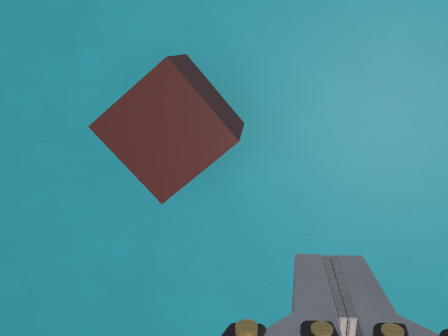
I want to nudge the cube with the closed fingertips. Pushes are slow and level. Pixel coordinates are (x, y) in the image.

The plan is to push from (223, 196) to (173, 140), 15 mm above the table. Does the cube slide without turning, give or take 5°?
No
